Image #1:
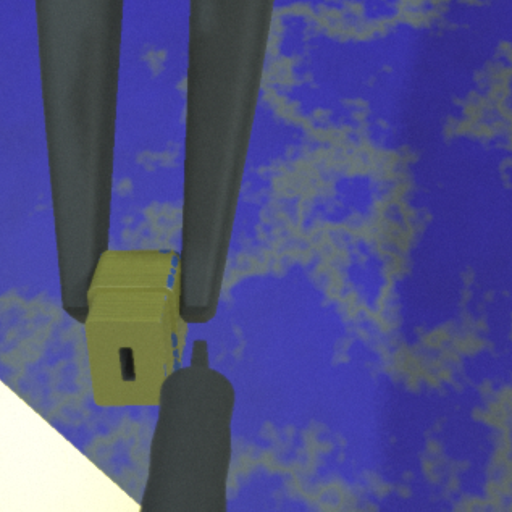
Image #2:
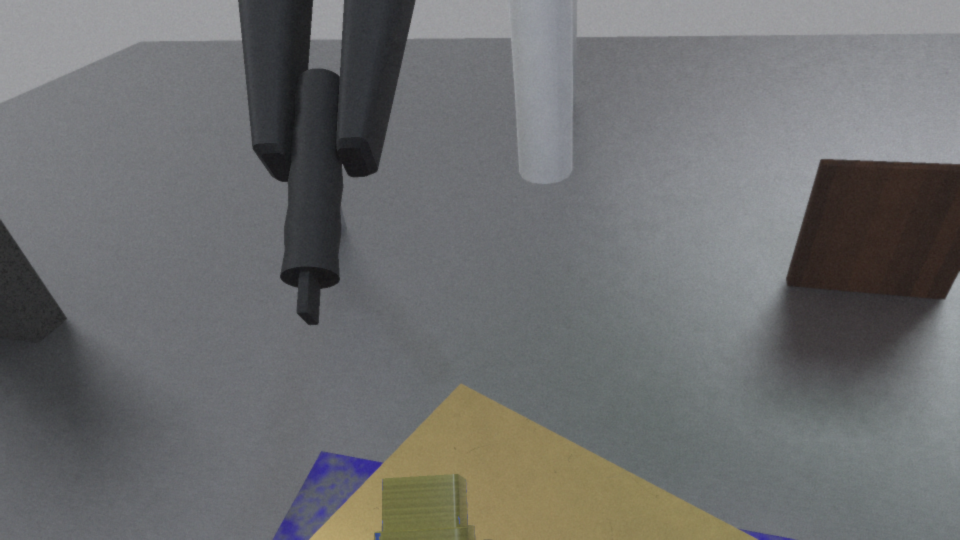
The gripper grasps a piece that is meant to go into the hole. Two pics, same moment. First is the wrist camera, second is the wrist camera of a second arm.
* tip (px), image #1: (202, 358)
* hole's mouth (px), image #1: (127, 364)
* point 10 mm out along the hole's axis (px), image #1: (118, 398)
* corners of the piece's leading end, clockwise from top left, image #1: (193, 339), (206, 338), (210, 377), (197, 377)
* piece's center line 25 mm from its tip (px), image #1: (187, 477)
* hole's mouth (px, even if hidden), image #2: (427, 479)
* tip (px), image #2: (307, 319)
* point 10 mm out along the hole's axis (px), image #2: (426, 432)
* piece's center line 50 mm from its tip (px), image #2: (319, 116)
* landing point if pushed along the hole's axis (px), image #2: (297, 477)
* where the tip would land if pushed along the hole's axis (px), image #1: (216, 257)
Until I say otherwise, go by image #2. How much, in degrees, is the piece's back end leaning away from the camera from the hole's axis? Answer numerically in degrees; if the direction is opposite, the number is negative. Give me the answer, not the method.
1
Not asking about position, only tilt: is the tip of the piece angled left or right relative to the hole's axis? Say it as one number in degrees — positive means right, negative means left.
0
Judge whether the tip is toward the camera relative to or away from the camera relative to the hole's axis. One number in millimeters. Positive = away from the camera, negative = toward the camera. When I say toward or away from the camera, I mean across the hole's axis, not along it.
-20
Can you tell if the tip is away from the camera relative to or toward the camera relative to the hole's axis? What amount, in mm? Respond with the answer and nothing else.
toward, 20 mm
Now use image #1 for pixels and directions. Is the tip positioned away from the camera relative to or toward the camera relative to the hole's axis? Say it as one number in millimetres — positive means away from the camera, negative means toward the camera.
-29
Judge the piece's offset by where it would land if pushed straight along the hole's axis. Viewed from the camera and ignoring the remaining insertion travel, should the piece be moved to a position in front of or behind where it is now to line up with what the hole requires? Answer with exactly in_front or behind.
behind
